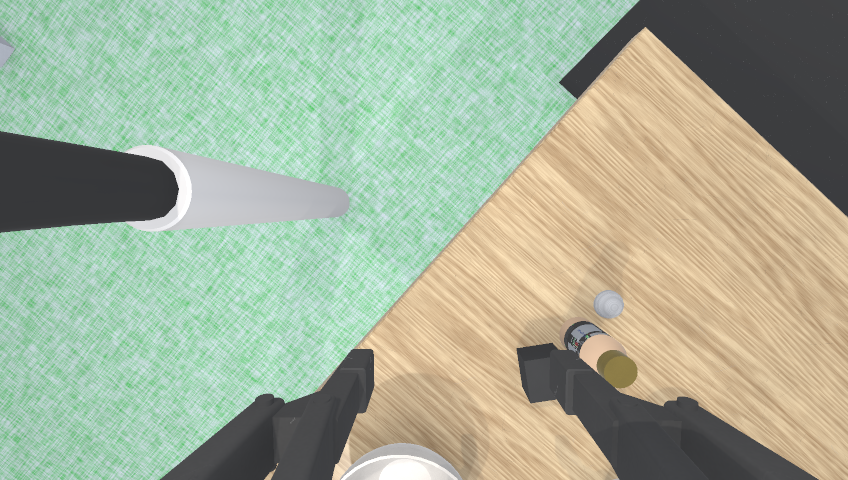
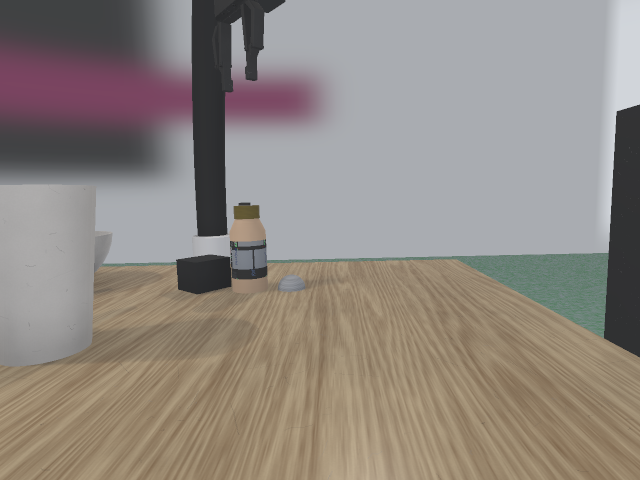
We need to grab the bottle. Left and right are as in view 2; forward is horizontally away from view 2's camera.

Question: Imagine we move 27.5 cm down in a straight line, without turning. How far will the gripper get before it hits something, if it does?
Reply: About 26.5 cm
